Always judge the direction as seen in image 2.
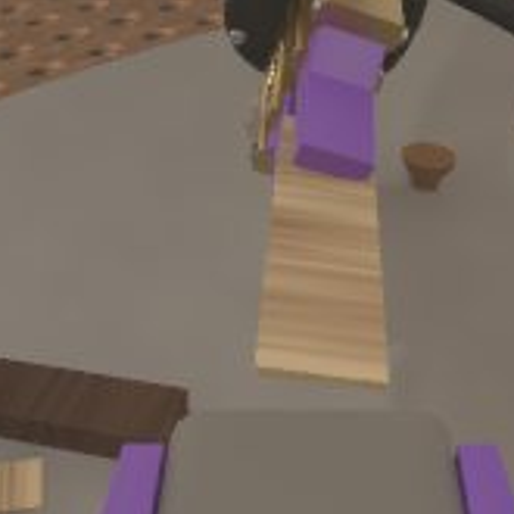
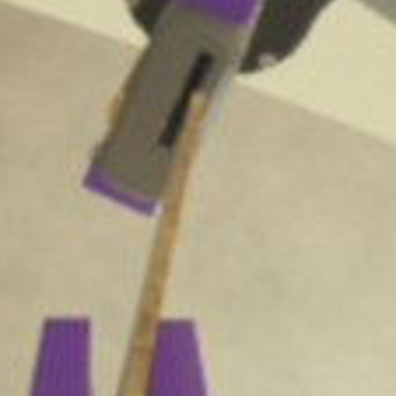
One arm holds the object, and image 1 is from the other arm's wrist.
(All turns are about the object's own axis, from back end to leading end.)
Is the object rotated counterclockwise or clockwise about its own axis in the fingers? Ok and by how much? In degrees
12° clockwise
